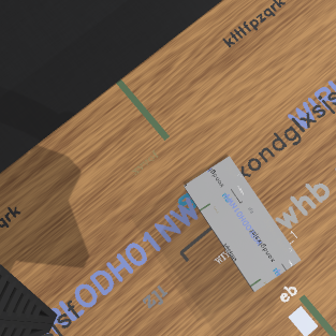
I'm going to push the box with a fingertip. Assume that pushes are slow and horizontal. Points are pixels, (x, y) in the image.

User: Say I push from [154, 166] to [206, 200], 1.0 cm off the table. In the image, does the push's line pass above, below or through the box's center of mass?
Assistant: Through it

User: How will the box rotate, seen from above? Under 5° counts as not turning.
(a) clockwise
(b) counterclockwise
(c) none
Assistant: c
